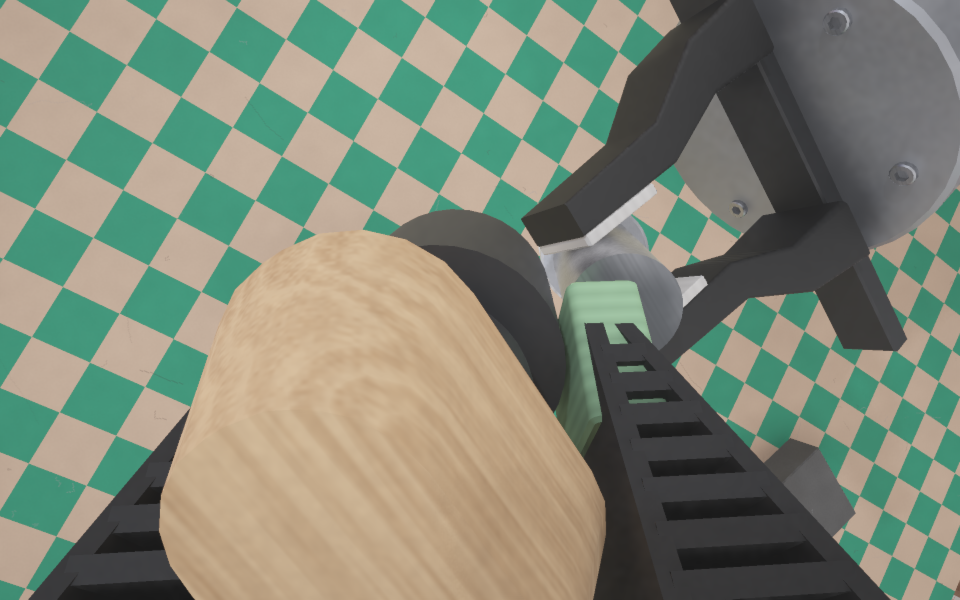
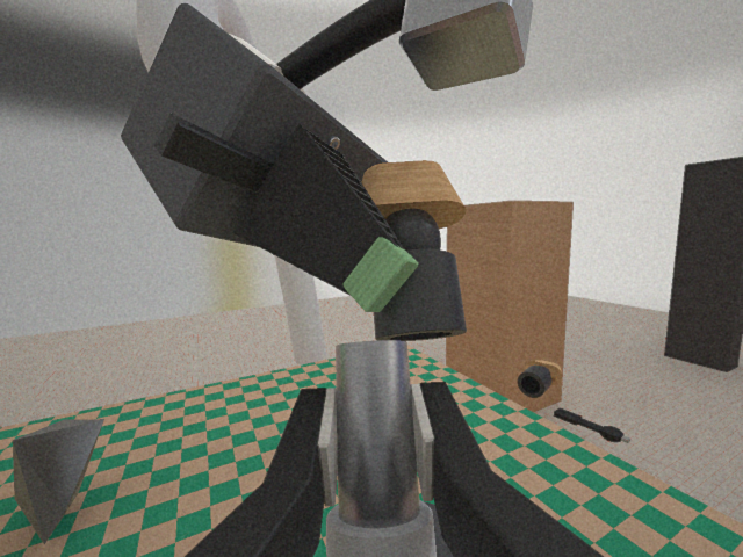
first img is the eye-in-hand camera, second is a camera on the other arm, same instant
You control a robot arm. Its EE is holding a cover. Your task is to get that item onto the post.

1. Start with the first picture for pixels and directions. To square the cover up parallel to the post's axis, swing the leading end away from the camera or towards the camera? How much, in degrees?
away, 1 deg
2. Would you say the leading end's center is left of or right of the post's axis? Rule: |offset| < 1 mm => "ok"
left
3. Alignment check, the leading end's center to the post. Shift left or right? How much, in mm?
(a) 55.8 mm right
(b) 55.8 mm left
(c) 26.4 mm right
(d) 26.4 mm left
c
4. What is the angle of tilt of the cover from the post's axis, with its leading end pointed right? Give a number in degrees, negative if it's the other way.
-1
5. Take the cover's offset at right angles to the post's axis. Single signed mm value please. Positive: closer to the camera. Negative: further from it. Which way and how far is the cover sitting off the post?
6.1
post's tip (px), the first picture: [624, 309]
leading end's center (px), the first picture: [457, 301]
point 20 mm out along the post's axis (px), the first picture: [651, 357]
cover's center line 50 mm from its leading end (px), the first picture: [403, 507]
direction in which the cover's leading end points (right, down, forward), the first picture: [0.04, -0.31, 0.95]
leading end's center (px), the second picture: [420, 336]
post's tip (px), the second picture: [371, 344]
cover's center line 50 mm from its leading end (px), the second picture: [405, 199]
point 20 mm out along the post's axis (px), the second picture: [367, 271]
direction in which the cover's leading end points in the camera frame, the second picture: [0.07, 0.96, -0.28]
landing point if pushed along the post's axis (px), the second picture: [421, 348]
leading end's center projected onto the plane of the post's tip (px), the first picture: [459, 295]
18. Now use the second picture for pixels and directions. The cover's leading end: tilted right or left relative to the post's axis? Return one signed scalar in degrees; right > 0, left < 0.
1
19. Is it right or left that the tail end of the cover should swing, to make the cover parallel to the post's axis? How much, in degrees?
right, 1 deg
